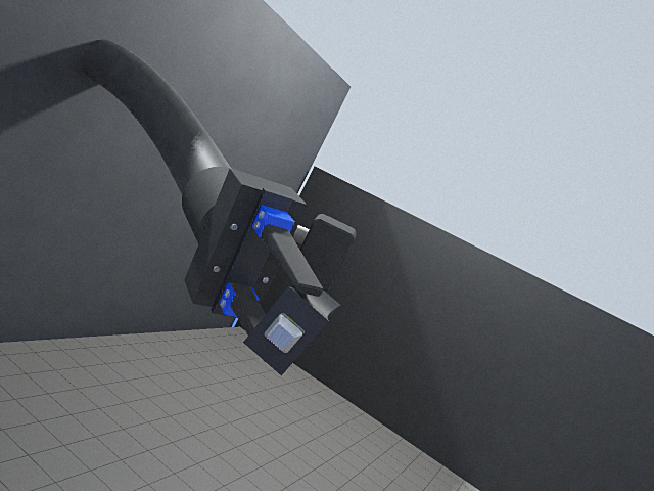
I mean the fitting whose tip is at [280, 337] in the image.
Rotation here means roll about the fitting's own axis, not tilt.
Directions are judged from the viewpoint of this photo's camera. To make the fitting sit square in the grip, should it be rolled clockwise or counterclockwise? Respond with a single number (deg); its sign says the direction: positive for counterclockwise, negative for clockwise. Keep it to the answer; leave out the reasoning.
13
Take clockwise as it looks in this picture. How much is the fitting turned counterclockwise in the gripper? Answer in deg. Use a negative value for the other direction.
-13
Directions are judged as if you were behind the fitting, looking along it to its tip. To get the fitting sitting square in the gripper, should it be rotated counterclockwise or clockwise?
Clockwise
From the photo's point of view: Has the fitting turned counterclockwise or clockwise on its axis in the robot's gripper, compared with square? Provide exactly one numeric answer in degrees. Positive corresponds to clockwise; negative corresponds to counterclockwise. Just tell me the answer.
13
